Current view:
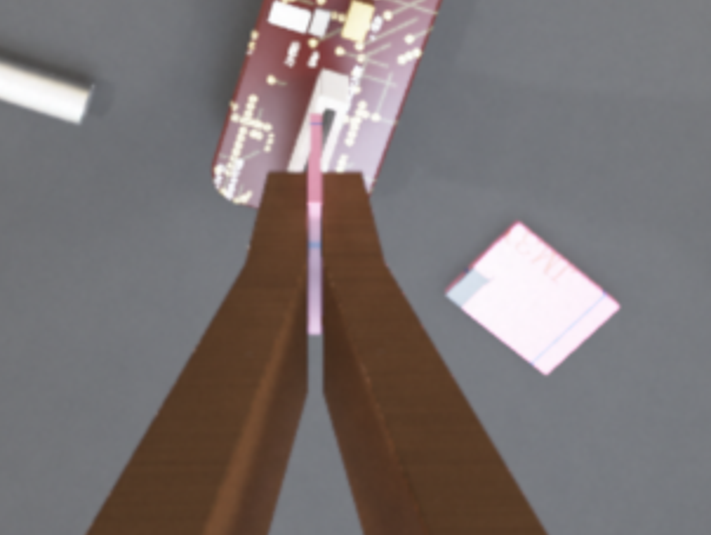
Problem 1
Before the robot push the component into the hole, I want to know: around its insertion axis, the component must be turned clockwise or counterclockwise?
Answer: Clockwise

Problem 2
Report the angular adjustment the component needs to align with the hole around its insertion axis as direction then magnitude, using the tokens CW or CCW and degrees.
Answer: CW 18

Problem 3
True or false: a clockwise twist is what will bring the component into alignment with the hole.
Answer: True

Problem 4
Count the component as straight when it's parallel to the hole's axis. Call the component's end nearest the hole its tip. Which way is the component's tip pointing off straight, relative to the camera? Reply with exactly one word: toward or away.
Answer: toward

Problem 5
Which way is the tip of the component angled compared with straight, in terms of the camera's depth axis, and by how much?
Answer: Toward the camera, 2°

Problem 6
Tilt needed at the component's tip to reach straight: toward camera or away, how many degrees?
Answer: Away, 2°

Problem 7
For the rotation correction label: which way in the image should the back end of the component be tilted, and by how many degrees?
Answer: Left, 2°

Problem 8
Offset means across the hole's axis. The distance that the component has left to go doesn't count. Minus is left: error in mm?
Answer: 1 mm

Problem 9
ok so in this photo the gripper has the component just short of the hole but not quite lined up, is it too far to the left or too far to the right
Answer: too far to the right

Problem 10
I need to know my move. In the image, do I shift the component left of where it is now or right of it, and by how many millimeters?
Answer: Left of it, 1 mm
